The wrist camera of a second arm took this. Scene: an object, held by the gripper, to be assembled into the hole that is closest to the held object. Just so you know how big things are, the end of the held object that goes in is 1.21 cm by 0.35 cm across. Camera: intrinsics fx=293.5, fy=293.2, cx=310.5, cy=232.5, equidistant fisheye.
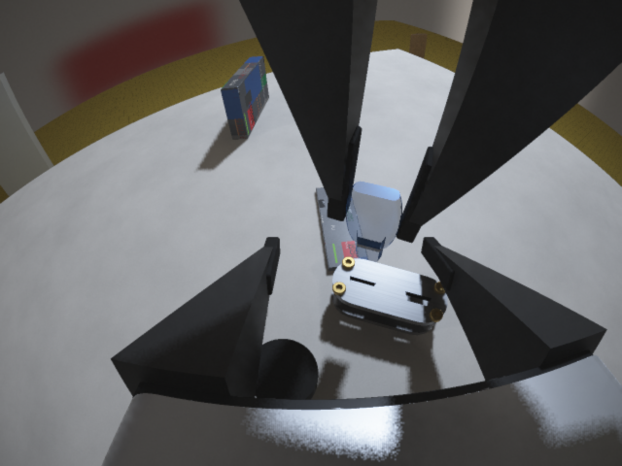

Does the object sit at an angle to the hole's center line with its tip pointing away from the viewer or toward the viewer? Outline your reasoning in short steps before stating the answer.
Tip at [367, 256]
30 mm back along its center line: [373, 216]
If it were straight, that would be at [375, 210]
The difference has a component of 6.0 px toward the viewer
At about 1.99 px/mm, that's 6.0 / 1.99 = 3.0 mm
Its back end leans asin(3.0 / 30) = 6° that way, so its tip points away from the viewer
Answer: Away
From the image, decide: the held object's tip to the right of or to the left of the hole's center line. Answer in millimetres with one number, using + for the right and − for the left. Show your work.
Tip at [367, 256], hole at [361, 283]
Gap along the axis ≈ 21.9 mm
Pushed straight in, it lands at [362, 280]
Its miss has a component of 0.4 px to the right
Scale that way ≈ 1.96 px/mm
Offset = 0.4 / 1.96 = 0.2 mm
Answer: 0.2
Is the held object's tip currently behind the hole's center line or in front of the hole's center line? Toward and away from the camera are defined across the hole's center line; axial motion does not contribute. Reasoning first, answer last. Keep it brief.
Tip at [367, 256], hole at [361, 283]
Gap along the axis ≈ 21.9 mm
Pushed straight in, it lands at [362, 280]
Its miss has a component of 3.2 px away from the viewer
Scale that way ≈ 1.7 px/mm
Offset = 3.2 / 1.7 = 1.9 mm
Answer: Behind
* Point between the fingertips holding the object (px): [372, 220]
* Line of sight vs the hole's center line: 29 degrees
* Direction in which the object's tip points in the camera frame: [0.09, 0.55, 0.83]
